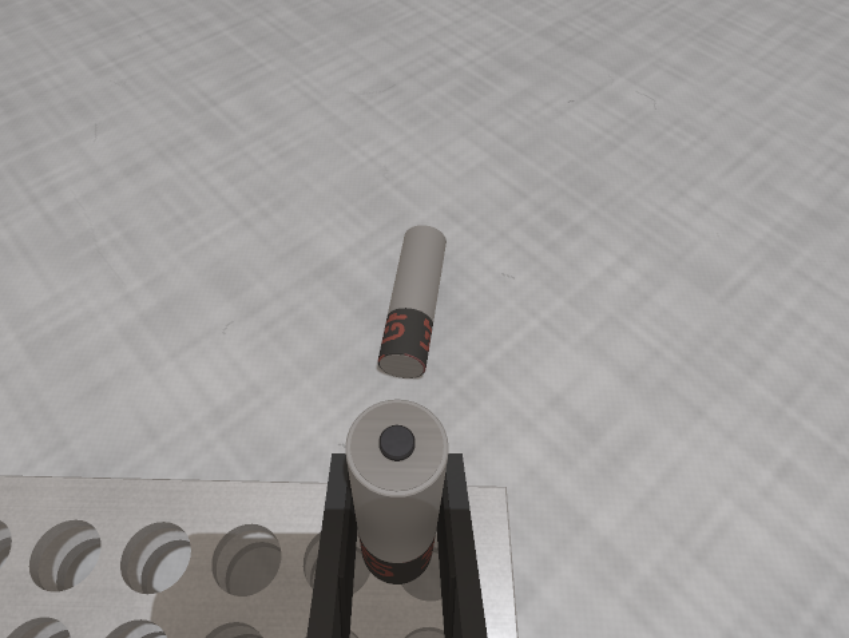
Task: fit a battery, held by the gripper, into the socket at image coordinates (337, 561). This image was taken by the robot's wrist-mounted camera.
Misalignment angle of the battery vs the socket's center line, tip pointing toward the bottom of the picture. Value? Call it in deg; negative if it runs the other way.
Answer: 0
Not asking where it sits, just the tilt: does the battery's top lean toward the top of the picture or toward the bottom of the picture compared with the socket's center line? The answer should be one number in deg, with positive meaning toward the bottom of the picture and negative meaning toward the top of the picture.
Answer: 0
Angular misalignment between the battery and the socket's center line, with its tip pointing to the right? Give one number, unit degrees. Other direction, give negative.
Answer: 0
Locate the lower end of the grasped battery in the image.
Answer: (397, 546)
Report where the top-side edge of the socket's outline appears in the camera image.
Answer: (339, 526)
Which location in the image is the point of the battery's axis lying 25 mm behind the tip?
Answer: (397, 505)
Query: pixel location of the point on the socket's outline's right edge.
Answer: (372, 561)
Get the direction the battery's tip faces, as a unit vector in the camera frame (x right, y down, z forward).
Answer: [0.00, 0.60, 0.80]
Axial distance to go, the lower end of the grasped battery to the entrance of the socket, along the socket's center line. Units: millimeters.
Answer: Hard to tell when looking along the axis: roughly 6 to 22 mm. A side view would settle it.
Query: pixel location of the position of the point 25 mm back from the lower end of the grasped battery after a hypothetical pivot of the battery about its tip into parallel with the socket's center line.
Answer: (397, 505)
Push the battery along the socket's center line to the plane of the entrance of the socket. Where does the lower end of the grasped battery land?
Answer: (397, 562)
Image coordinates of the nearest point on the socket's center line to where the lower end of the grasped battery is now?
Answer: (333, 545)
